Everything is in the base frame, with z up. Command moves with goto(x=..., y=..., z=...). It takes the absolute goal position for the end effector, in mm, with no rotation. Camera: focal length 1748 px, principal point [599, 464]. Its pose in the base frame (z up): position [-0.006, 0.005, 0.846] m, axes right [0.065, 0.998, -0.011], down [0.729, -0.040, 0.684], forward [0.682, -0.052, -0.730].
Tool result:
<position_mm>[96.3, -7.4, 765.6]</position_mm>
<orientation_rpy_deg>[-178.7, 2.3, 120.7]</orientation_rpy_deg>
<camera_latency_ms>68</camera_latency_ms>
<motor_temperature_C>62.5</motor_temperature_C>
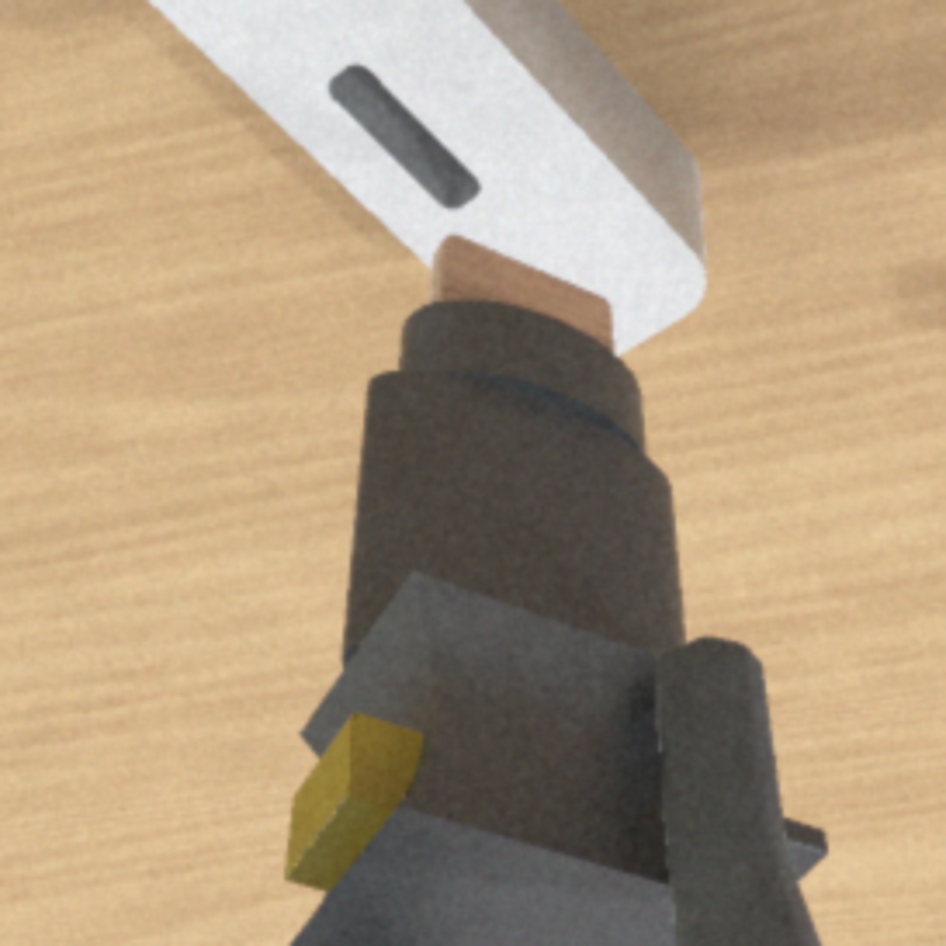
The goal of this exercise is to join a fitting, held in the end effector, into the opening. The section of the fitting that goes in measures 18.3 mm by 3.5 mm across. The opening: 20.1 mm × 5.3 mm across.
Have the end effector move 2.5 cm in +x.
goto(x=121.3, y=-7.4, z=765.6)

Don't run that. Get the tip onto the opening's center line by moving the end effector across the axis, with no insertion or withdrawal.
goto(x=93.9, y=-20.5, z=765.6)
